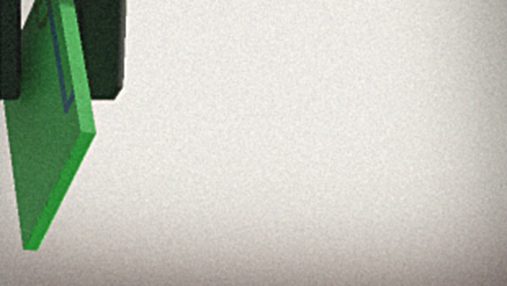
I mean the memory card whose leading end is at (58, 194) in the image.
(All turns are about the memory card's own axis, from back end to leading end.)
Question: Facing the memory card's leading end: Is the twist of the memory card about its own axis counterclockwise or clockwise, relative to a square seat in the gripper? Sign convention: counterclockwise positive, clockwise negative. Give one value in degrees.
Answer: -20

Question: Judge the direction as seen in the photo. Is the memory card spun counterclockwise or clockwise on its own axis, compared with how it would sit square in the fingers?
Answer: clockwise

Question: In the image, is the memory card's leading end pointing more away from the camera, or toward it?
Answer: toward

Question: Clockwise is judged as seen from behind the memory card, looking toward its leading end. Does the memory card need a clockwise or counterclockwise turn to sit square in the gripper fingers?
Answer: clockwise
